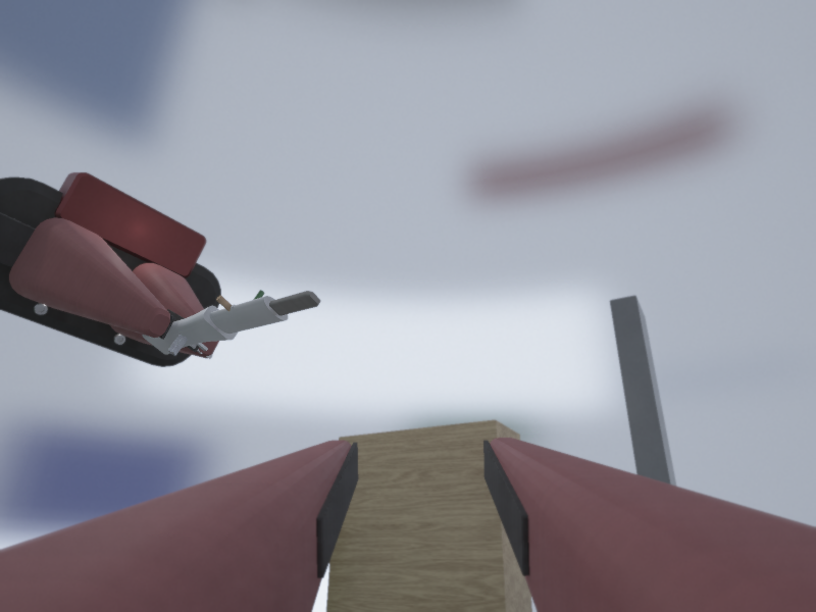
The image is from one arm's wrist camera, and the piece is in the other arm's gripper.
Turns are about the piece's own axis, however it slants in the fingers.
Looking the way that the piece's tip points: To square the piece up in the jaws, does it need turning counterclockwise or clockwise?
Clockwise
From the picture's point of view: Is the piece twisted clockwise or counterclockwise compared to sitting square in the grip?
Clockwise
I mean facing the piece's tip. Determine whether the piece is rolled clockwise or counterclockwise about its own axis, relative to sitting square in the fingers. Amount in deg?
Clockwise, 17 degrees
